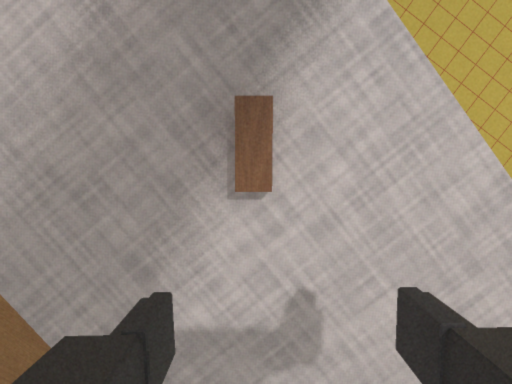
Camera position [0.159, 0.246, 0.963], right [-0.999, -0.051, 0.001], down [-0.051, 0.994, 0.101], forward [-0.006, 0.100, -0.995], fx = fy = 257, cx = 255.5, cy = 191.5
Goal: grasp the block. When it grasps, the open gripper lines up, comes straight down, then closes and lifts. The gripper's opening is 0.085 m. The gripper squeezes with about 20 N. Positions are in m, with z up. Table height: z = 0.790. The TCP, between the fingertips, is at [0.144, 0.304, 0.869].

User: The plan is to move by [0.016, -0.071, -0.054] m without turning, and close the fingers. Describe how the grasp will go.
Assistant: The fingers miss it, and close on air.

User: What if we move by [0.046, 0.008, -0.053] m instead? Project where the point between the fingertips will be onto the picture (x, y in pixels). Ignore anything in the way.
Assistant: [196, 276]

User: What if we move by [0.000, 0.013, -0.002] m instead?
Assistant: [282, 349]

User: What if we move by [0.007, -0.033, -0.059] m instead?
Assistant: [265, 208]

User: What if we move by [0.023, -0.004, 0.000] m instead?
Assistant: [226, 308]
